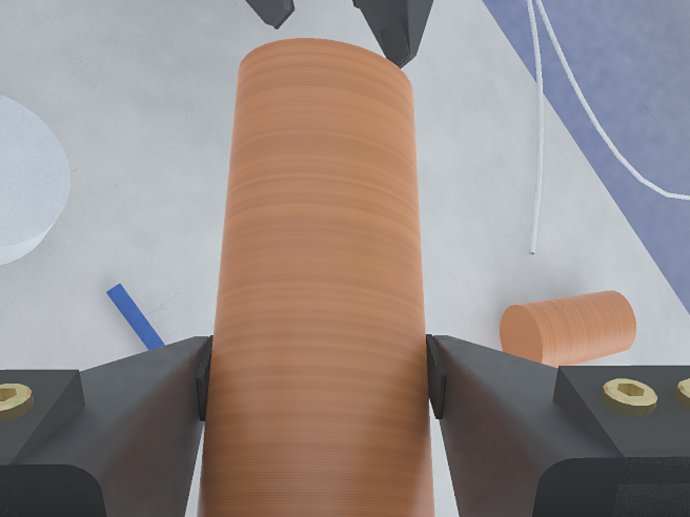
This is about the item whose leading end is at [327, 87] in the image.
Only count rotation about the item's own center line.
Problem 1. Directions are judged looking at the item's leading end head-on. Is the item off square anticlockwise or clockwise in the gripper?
anticlockwise
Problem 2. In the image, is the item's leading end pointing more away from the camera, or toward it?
away
